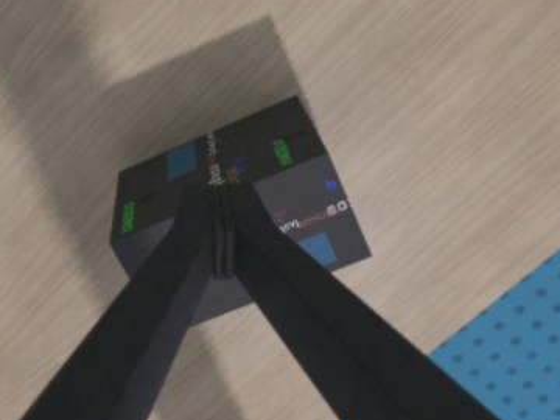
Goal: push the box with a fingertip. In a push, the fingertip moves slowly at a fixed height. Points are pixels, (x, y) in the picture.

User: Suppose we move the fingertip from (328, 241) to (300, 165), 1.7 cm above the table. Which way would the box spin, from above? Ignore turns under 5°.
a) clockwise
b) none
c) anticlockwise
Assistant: c
